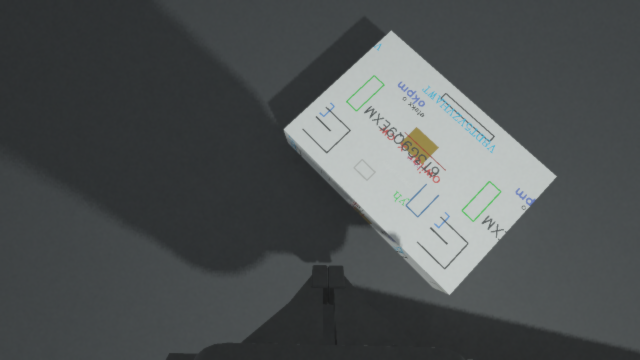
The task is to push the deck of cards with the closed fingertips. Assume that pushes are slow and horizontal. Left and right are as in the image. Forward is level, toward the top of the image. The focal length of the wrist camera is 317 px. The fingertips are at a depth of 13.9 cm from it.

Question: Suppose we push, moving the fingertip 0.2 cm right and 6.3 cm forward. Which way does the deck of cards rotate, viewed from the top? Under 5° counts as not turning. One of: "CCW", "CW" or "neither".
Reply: CW
